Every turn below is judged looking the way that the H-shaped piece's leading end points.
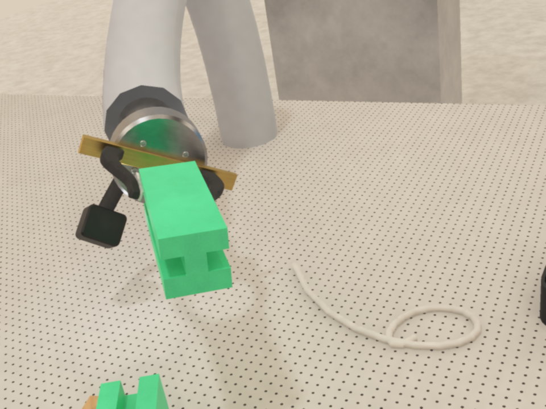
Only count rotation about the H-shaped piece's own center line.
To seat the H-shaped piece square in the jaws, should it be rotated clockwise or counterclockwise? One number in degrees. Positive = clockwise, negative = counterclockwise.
-23.6
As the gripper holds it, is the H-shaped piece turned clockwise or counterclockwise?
Clockwise
